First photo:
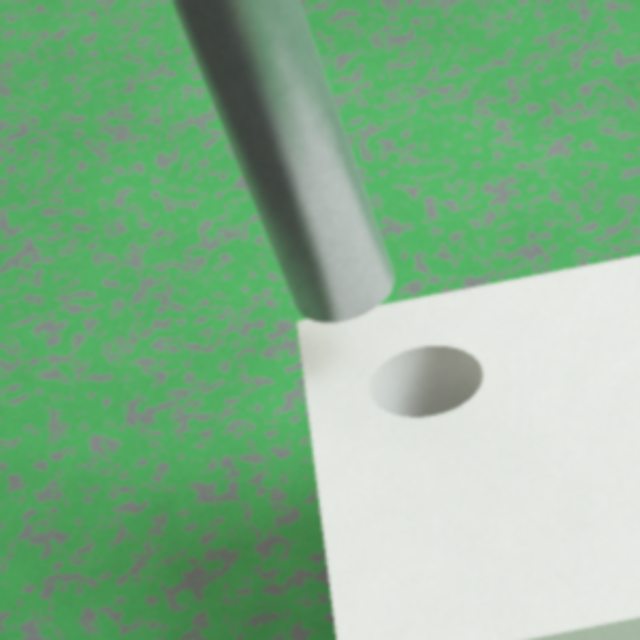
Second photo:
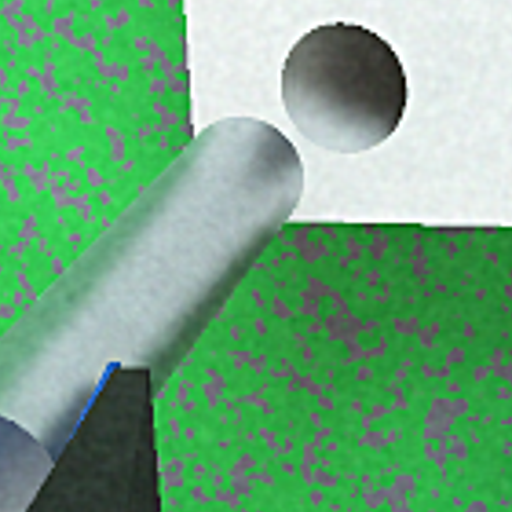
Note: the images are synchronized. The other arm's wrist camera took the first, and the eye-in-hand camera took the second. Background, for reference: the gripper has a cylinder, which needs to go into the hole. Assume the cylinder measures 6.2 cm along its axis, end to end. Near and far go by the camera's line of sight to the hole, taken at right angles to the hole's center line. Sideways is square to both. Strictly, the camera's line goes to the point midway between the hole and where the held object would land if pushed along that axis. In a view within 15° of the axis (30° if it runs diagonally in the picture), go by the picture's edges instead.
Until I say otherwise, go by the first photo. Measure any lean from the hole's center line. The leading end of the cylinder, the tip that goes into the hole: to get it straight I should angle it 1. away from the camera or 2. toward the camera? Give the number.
2

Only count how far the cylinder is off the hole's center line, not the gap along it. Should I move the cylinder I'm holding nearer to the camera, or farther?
I should move it nearer.

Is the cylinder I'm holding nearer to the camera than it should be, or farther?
It's farther than it should be.

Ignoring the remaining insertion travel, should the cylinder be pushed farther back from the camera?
No.

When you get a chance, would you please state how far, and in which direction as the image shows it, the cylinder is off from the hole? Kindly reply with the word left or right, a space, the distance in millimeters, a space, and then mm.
left 6.2 mm

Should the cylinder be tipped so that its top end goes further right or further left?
right

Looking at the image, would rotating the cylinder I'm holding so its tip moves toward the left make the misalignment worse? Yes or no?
No

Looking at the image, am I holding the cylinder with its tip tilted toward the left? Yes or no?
No
